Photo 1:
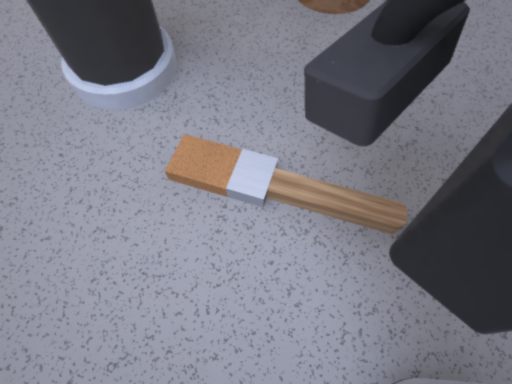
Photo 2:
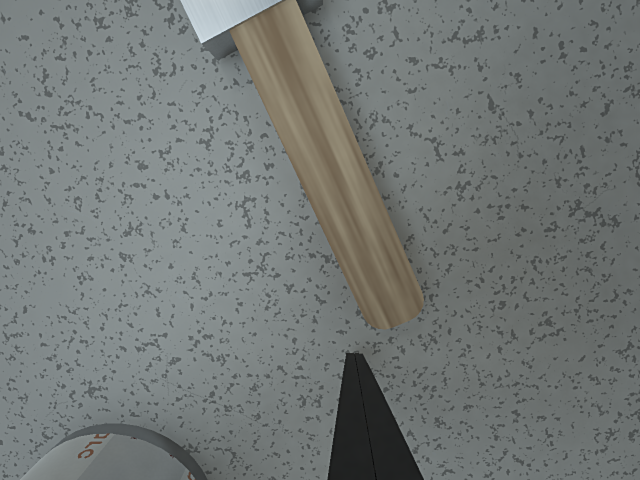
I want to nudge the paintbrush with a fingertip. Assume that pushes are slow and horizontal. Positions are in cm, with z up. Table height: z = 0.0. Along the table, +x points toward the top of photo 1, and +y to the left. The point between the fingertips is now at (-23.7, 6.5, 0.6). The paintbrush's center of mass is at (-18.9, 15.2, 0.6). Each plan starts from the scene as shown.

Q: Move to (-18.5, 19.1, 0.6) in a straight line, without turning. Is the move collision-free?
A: No

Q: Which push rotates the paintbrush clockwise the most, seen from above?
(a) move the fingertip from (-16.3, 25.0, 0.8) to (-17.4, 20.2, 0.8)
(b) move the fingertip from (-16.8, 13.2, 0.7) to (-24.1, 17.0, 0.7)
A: (b)

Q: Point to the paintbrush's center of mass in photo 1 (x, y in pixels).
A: (270, 182)

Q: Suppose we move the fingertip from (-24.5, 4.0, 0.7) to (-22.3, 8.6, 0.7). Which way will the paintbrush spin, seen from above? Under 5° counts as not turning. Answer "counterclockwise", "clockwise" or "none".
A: none

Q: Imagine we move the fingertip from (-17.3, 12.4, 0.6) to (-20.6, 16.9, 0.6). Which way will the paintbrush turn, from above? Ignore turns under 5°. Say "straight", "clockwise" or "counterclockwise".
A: clockwise

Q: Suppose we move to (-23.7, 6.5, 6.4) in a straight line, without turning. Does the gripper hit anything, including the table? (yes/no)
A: no

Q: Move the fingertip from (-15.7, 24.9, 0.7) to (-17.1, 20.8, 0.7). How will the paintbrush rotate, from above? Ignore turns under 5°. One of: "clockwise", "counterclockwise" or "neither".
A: neither

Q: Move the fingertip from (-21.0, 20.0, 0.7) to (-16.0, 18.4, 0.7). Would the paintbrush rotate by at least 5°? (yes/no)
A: yes

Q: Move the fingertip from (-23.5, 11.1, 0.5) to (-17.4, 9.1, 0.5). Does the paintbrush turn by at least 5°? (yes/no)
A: yes

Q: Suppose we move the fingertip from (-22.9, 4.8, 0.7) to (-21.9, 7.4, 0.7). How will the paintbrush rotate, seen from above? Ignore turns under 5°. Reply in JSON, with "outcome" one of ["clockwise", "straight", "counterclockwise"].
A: {"outcome": "straight"}
